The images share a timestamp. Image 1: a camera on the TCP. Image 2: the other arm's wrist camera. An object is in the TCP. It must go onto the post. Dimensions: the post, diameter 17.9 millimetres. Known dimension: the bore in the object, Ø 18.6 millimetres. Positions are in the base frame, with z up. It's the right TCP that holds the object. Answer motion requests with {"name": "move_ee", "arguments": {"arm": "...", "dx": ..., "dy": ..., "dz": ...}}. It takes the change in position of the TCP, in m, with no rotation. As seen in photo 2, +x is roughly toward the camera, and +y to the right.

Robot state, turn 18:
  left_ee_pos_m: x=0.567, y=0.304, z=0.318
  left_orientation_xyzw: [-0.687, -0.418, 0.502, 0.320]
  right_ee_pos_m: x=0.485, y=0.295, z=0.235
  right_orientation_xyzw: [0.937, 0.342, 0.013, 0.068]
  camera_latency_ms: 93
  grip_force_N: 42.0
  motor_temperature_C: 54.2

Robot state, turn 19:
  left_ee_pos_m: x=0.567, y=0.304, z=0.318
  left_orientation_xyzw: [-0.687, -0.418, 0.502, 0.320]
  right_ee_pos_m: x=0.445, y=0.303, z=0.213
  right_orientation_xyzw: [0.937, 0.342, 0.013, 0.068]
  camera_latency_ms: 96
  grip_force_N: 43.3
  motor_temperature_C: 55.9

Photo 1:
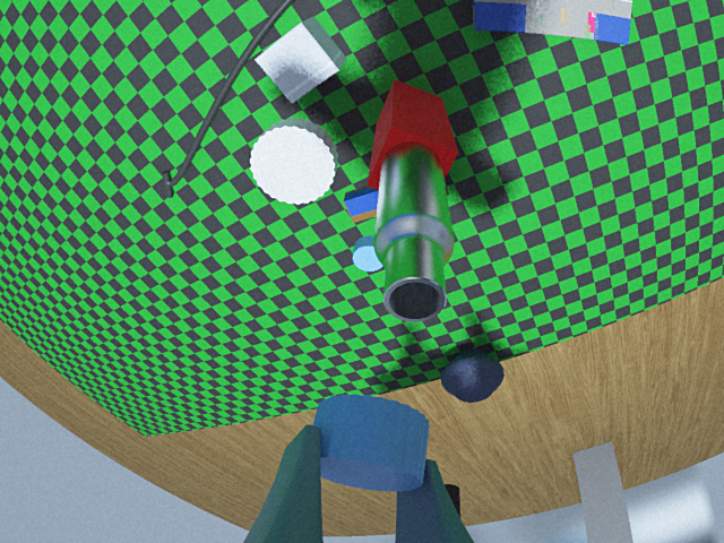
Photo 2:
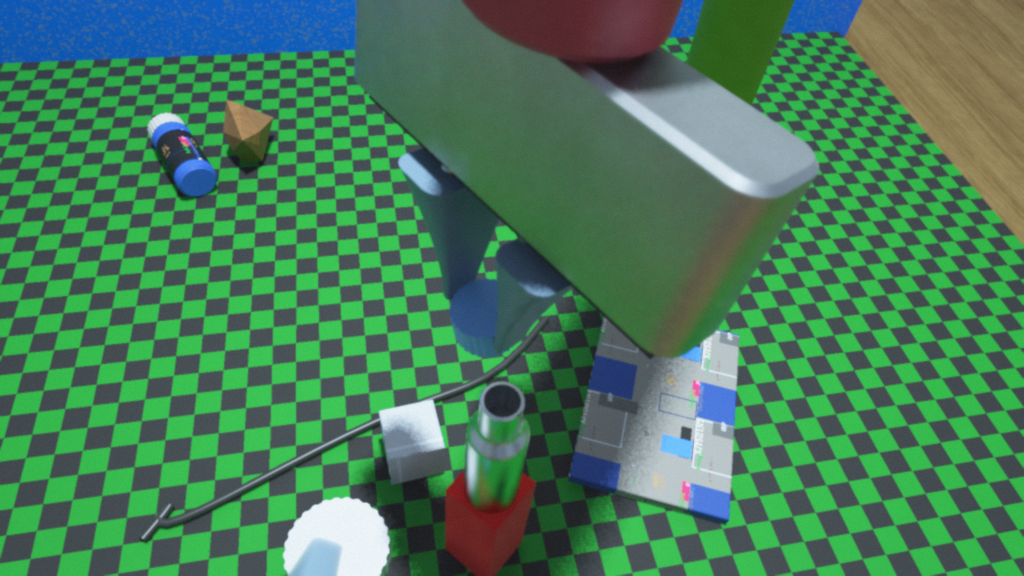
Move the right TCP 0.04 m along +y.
{"name": "move_ee", "arguments": {"arm": "right", "dx": 0.000, "dy": 0.040, "dz": 0.000}}
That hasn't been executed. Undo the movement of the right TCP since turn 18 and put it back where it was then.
{"name": "move_ee", "arguments": {"arm": "right", "dx": 0.040, "dy": -0.008, "dz": 0.022}}
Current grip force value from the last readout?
43.3 N
